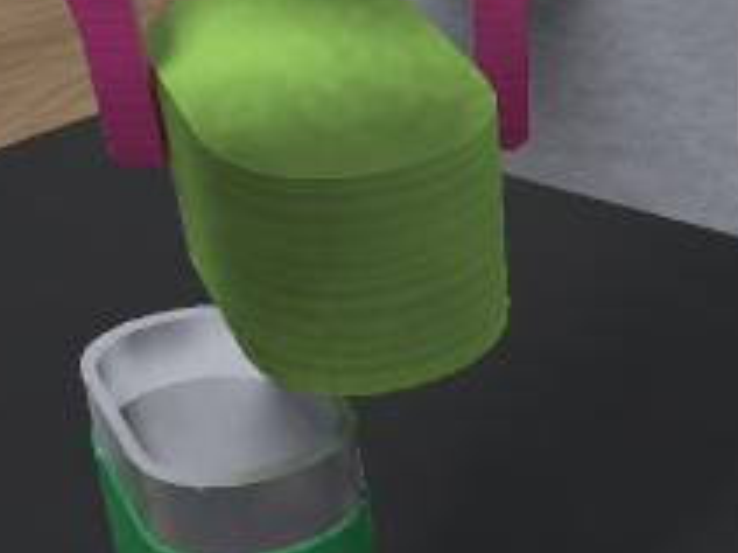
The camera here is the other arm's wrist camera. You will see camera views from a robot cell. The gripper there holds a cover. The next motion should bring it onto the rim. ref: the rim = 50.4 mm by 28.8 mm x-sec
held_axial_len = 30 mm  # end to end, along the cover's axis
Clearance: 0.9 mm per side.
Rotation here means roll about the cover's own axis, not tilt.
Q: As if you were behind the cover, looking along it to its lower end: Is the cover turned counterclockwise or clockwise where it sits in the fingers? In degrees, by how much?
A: 21° counterclockwise
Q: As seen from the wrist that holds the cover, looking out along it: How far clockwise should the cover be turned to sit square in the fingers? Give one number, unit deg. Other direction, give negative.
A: 21
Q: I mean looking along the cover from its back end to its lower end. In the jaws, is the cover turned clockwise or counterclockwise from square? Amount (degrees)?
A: 21° counterclockwise
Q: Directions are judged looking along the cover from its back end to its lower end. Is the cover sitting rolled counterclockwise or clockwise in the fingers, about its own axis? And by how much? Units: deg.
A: 21° counterclockwise
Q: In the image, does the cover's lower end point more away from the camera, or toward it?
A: Away
